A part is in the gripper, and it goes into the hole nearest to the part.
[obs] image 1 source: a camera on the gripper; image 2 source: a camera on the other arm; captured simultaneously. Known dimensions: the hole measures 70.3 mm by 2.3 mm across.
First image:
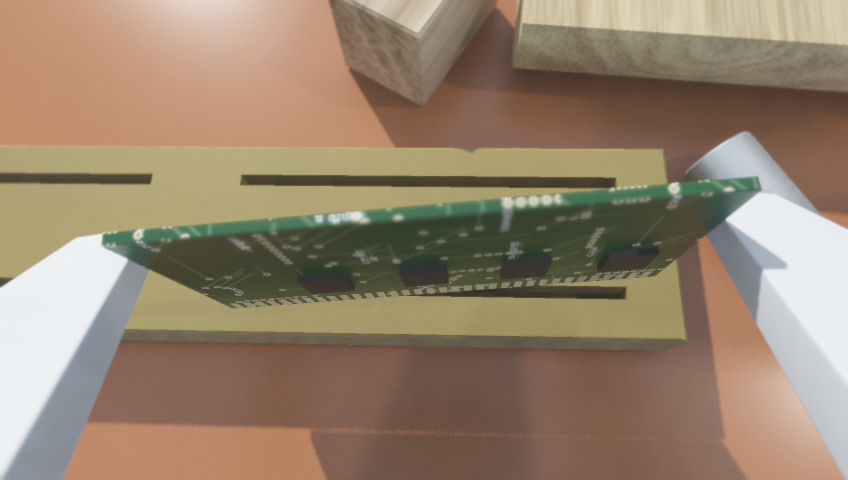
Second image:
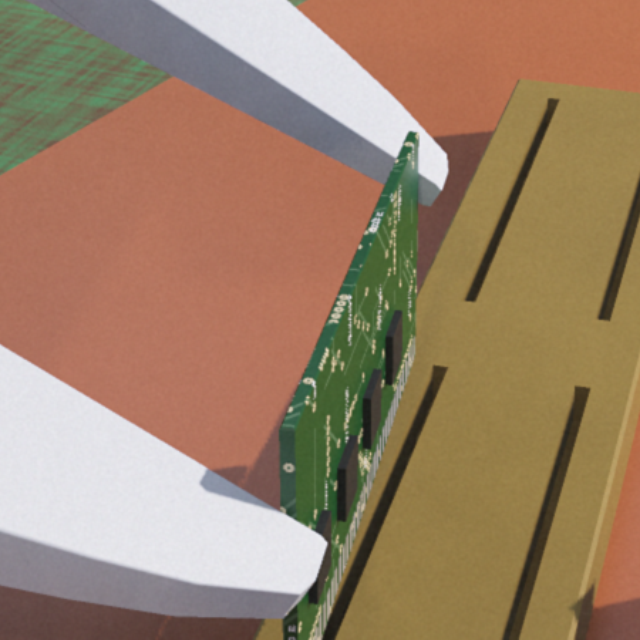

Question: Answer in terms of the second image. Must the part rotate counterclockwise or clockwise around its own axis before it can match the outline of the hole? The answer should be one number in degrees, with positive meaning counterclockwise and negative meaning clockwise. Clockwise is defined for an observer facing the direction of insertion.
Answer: -5

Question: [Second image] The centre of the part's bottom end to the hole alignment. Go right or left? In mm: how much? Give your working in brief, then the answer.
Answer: Lower end at (359, 505), hole at (372, 526)
Gap along the axis ≈ 5.2 mm
Pushed straight in, it lands at (359, 538)
Its miss has a component of 13.3 px left
Scale that way ≈ 8.03 px/mm
Offset = 13.3 / 8.03 = 1.7 mm
Final answer: right, 1.7 mm

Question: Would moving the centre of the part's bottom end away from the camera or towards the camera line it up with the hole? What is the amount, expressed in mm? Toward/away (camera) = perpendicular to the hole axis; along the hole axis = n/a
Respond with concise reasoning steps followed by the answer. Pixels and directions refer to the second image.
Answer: The second image: lower end at (359, 505), hole at (372, 526)
The first image: lower end at (438, 288), hole at (423, 289)
Let g be the gap along the axis, d the offset away from the second image's camera, and s the offset to the right in the second image
s ≈ -1.7 mm
In the second image it looks 2.5 mm out along the axis: 0.76 g + 0.65 d = 2.5
In the first image it looks 2.4 mm across the axis (right is positive): -0.99 d - 0.13 s = 2.4
Solving: g = 5.2 mm, d = -2.2 mm
Final answer: away, 2.2 mm

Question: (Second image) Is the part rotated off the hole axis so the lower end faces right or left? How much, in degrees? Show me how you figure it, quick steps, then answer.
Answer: Lower end at (359, 505)
30 mm back along its center line: (360, 294)
If it were straight, that would be at (356, 301)
The difference has a component of 4.1 px right
At about 8.67 px/mm, that's 4.1 / 8.67 = 0.5 mm
Its rear end leans asin(0.5 / 30) = 1° that way, so its lower end points left
Final answer: left, 1°

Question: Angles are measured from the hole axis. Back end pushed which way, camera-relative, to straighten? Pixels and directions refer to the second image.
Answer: Toward the camera.
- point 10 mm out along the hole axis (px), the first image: (421, 275)
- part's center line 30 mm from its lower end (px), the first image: (422, 228)
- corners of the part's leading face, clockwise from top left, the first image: (241, 299), (643, 267), (645, 277), (241, 308)
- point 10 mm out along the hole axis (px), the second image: (372, 462)
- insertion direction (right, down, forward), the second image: [-0.03, 0.89, 0.45]
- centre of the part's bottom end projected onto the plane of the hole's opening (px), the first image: (438, 295)

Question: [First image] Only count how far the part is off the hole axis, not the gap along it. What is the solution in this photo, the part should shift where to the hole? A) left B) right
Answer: A

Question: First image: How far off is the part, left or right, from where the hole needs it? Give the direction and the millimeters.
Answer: 2.6 mm right
